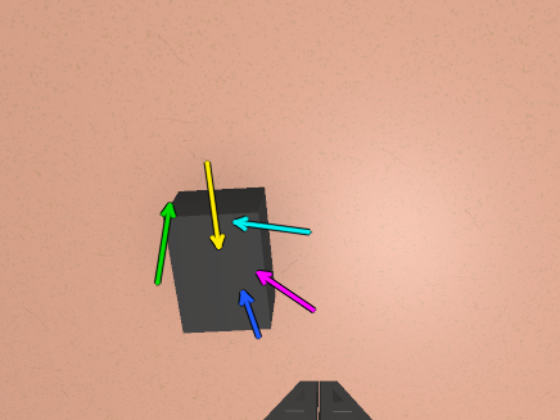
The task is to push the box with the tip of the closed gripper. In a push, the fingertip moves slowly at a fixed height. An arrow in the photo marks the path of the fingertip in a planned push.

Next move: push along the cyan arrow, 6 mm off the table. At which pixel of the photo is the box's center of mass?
[224, 259]

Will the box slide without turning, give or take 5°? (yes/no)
no
